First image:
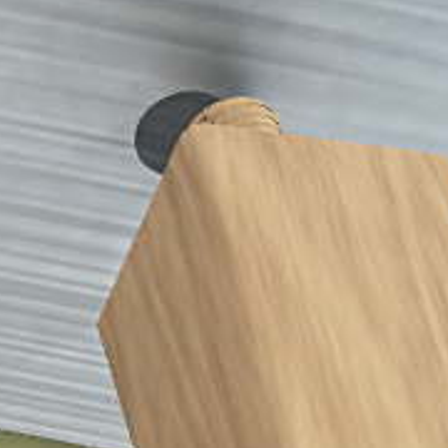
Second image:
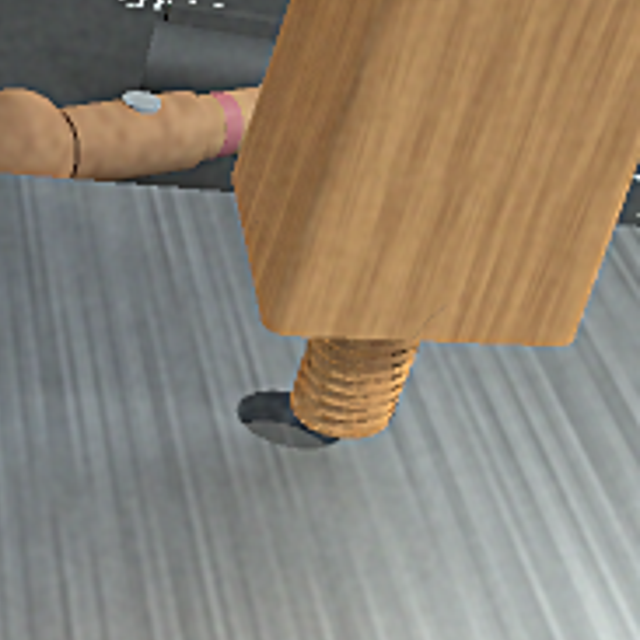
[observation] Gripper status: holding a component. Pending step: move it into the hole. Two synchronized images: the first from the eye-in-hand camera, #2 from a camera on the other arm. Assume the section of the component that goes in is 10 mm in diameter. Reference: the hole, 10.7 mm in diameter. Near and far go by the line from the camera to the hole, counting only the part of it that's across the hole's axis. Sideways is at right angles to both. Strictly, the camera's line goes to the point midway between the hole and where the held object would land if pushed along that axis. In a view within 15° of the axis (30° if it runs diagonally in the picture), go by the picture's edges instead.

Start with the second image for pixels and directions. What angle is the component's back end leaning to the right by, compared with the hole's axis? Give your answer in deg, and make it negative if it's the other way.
-1
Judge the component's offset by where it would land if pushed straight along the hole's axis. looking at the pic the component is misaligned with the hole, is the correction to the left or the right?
to the left
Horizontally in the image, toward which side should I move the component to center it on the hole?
The left.
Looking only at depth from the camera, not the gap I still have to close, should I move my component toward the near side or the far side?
Toward the far side.
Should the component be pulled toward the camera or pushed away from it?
pushed
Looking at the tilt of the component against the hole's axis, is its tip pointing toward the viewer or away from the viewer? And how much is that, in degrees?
Away, 8°
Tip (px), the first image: [230, 134]
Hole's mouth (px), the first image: [184, 135]
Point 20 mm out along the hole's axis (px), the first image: [200, 242]
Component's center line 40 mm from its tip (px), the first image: [315, 407]
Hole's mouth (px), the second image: [289, 419]
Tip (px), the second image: [339, 409]
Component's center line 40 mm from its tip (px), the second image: [467, 39]
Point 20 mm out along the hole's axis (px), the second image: [351, 243]
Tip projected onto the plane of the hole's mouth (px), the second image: [327, 440]
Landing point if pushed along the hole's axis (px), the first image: [226, 115]
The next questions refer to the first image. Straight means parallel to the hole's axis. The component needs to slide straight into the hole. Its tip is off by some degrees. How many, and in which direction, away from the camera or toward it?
6 degrees, toward the camera.
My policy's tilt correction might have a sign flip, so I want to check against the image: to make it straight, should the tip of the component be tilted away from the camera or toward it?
The tip should be tilted away from the camera.
